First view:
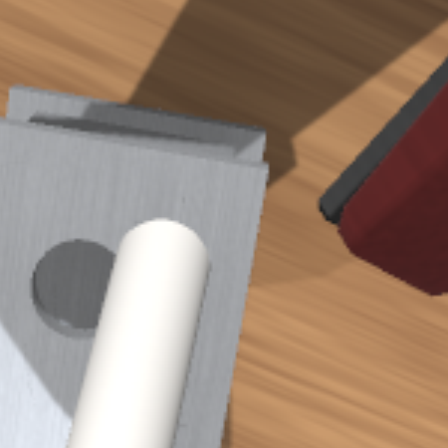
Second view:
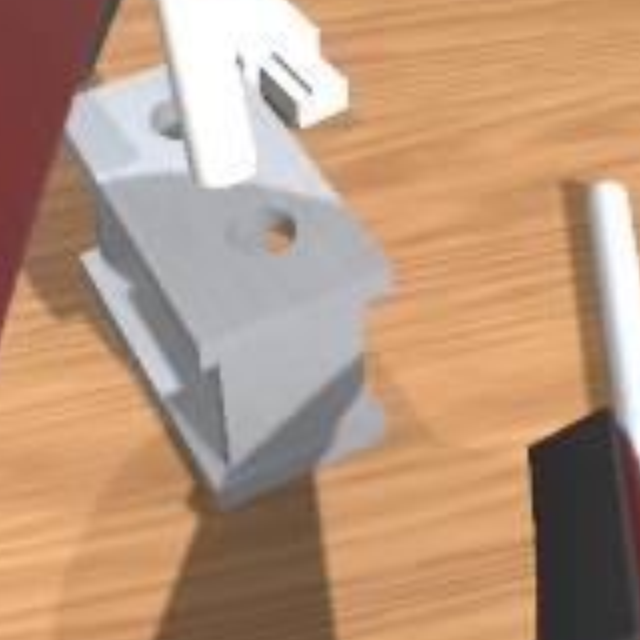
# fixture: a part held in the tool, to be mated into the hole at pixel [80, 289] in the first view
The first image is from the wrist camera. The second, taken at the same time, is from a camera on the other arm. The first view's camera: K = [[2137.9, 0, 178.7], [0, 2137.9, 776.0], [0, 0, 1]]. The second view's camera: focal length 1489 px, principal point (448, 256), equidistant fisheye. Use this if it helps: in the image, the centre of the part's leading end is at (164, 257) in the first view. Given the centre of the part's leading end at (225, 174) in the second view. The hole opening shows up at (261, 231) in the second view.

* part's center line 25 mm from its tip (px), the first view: (127, 416)
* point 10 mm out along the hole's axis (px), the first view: (72, 306)
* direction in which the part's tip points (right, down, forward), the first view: [0.12, -0.72, 0.69]
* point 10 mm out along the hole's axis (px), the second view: (258, 182)
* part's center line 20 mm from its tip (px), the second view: (194, 29)
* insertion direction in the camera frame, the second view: [-0.05, 0.68, 0.73]
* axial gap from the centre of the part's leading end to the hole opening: 23 mm
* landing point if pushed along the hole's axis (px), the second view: (234, 290)
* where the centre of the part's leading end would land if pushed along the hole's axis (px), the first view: (173, 222)

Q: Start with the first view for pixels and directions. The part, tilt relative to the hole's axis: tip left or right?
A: right

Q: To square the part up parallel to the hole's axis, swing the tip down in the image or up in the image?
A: down

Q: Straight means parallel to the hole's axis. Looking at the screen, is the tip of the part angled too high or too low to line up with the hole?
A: Too high

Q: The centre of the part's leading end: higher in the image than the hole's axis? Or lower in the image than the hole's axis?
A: higher

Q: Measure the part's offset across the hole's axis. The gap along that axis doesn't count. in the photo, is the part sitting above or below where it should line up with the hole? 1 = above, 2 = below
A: 1

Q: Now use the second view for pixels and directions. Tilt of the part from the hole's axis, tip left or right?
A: right

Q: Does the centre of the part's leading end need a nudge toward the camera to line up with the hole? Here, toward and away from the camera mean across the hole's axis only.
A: no
